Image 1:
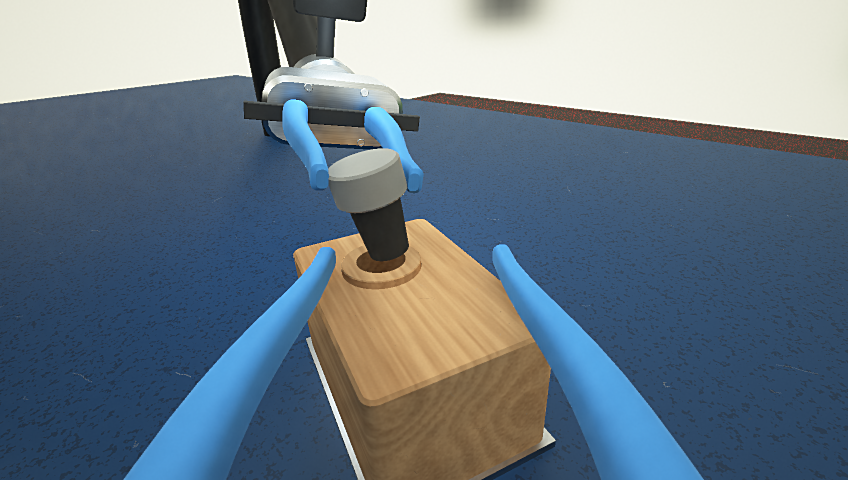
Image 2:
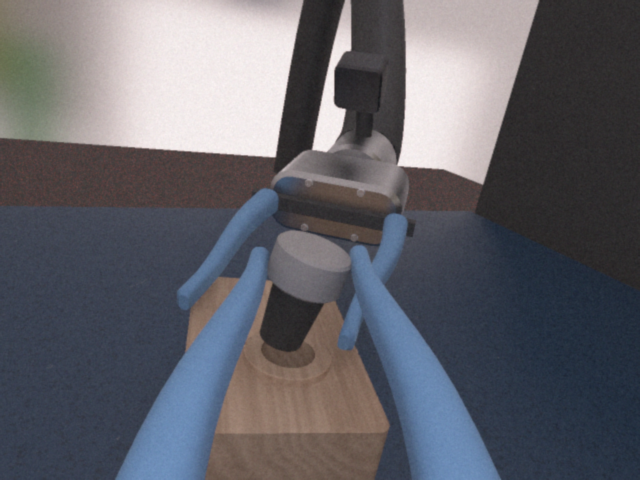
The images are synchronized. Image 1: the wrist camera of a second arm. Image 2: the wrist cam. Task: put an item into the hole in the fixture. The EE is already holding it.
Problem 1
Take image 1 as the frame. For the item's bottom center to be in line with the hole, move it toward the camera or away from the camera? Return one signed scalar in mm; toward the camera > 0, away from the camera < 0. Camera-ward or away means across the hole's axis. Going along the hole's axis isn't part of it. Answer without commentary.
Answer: -0.7
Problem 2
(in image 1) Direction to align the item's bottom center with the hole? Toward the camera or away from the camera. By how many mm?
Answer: 0.7 mm away
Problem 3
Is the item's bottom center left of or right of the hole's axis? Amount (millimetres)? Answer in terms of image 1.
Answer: 4.0 mm right
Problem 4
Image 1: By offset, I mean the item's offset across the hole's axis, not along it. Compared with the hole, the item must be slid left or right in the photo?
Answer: Left
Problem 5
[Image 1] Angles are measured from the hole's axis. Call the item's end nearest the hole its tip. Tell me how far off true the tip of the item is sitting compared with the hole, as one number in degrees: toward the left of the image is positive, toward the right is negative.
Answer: -11°
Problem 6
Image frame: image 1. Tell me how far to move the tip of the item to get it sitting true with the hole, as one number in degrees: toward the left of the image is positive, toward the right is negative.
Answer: 11°
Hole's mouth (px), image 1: [381, 259]
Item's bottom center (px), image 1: [389, 249]
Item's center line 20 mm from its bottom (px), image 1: [376, 209]
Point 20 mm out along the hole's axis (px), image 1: [376, 218]
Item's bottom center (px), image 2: [280, 337]
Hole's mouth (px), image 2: [288, 351]
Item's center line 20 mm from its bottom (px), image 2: [297, 295]
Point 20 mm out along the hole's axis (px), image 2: [296, 307]
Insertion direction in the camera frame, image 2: [-0.17, 0.92, 0.35]
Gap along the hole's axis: 4.9 mm
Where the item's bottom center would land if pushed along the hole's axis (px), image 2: [278, 348]
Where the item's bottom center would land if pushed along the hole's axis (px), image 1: [390, 259]
